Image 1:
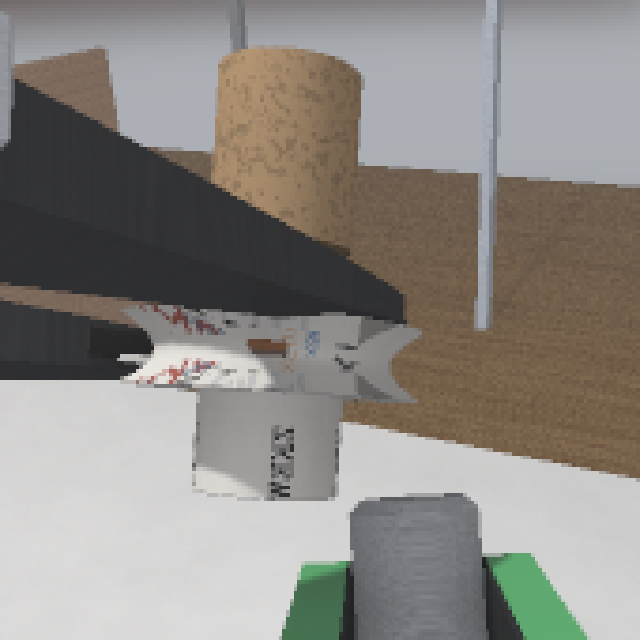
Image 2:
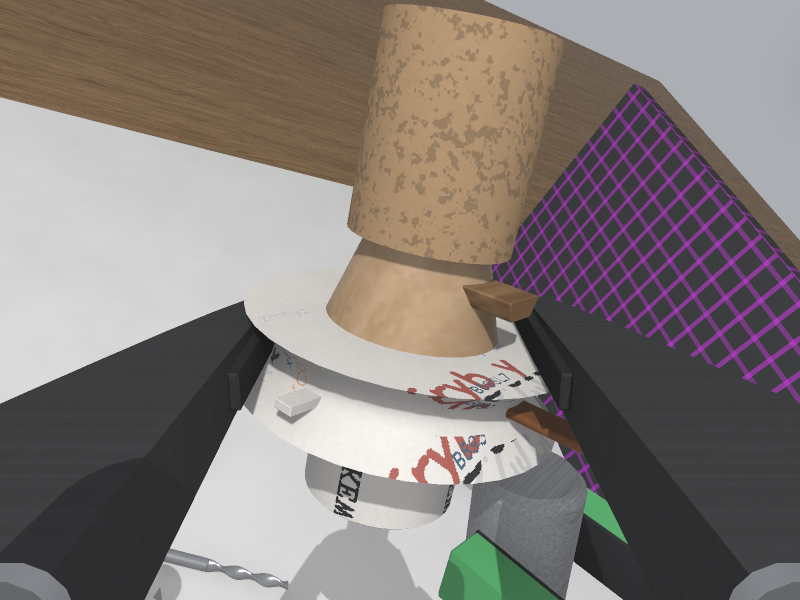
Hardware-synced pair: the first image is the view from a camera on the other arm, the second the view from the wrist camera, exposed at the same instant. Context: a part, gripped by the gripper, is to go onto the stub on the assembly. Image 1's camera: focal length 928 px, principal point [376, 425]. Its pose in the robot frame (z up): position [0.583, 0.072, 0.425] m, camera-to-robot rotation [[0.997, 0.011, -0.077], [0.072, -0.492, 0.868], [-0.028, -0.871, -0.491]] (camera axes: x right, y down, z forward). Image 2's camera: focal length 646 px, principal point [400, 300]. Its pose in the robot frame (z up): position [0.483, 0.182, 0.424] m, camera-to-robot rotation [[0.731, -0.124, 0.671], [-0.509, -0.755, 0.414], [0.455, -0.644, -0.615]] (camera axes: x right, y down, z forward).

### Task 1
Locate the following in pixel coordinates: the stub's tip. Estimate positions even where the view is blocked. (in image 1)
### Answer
[412, 497]
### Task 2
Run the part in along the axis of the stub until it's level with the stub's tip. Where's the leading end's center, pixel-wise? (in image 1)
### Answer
[265, 503]
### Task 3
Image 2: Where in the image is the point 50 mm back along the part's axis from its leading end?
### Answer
[438, 194]
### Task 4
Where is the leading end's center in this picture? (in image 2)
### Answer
[378, 481]
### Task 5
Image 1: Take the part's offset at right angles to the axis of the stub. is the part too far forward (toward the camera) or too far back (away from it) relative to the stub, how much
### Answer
too far back, 16.0 mm
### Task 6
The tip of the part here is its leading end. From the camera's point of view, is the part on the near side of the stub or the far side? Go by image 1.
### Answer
The far side.
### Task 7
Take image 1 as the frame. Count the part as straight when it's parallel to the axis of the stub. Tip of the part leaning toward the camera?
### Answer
No
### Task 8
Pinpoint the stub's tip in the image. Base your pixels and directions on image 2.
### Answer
[531, 470]
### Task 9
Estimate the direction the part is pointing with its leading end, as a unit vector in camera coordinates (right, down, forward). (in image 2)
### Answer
[-0.19, 0.94, 0.30]
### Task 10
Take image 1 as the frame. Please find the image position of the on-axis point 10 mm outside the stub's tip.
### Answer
[409, 435]
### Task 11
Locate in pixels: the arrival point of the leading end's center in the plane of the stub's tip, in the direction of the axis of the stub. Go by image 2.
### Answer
[378, 490]
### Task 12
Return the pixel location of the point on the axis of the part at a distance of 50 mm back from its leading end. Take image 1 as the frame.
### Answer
[282, 209]
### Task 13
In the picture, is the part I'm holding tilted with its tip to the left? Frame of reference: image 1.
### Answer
Yes
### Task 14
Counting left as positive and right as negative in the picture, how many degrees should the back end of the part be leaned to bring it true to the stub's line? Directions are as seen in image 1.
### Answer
7°
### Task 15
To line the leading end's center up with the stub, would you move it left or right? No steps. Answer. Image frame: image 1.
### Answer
right
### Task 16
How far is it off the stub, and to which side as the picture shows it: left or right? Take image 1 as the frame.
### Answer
24.8 mm to the left
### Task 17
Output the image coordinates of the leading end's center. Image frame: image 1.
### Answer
[264, 493]
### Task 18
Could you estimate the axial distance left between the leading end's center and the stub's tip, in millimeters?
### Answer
1.8 mm
